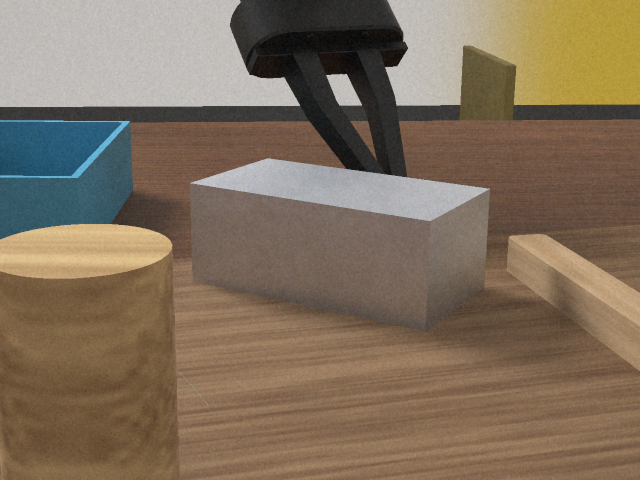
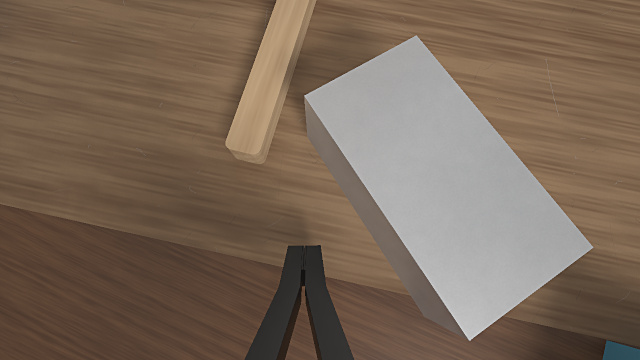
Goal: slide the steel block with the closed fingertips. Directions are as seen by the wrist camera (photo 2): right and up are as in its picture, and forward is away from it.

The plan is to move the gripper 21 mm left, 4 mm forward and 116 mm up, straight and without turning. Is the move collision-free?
Yes.

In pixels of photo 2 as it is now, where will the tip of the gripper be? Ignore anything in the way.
(265, 32)
